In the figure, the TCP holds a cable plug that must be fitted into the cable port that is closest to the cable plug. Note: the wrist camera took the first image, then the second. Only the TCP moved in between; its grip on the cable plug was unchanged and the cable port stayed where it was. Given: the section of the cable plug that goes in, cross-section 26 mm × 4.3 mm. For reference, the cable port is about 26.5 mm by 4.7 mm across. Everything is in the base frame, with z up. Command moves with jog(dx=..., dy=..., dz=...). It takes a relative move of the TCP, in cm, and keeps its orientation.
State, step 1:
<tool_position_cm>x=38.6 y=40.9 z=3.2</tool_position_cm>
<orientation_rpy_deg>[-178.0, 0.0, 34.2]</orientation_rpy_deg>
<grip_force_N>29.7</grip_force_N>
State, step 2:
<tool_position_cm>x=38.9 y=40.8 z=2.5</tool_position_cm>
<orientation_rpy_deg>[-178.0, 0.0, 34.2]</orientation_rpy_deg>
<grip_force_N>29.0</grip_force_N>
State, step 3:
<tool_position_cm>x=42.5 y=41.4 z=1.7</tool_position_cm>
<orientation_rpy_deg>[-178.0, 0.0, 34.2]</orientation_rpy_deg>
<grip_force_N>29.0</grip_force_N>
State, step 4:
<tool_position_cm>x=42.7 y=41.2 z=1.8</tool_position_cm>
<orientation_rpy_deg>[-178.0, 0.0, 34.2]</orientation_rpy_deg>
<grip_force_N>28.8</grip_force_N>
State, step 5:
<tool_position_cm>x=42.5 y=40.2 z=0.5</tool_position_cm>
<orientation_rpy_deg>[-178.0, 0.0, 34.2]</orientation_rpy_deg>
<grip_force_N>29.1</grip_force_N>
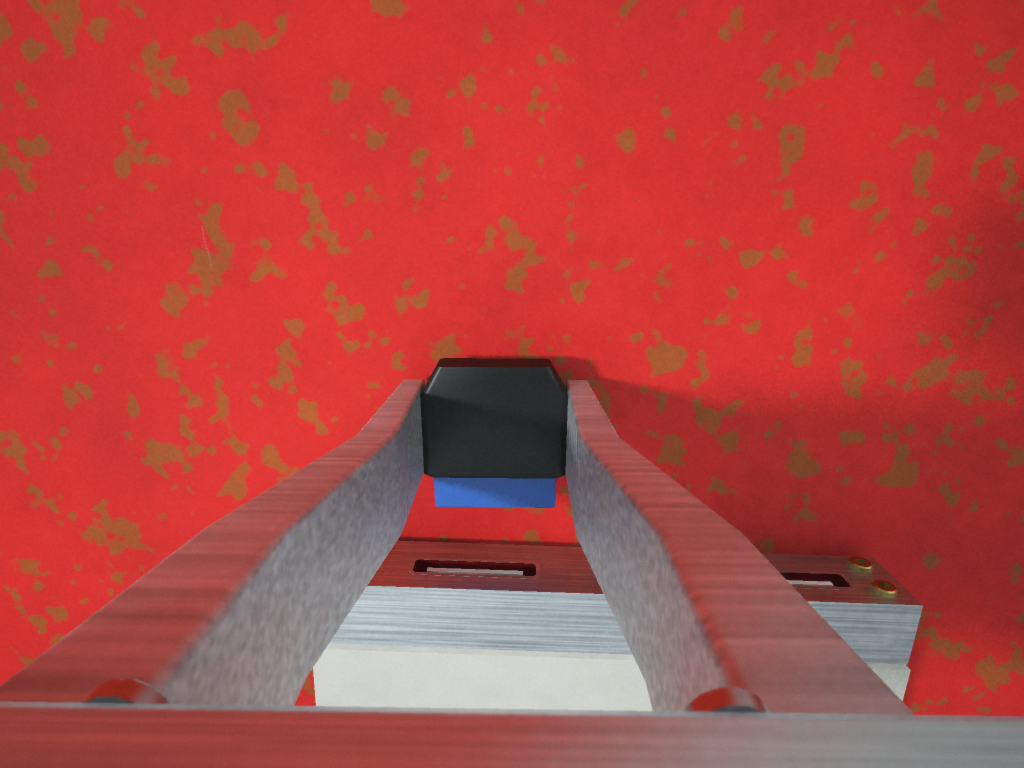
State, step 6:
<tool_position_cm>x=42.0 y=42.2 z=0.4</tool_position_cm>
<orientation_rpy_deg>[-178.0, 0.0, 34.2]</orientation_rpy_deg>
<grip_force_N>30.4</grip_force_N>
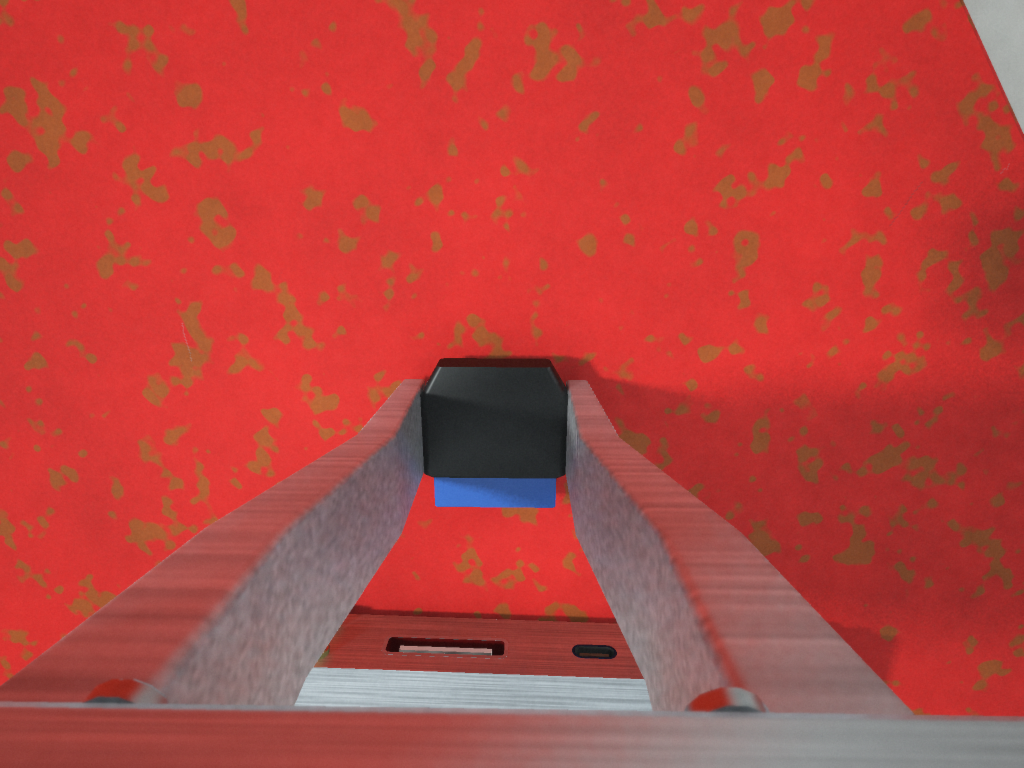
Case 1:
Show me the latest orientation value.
[-178.0, 0.0, 34.2]
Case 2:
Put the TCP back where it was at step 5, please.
jog(dx=0.5, dy=-2.0, dz=0.1)
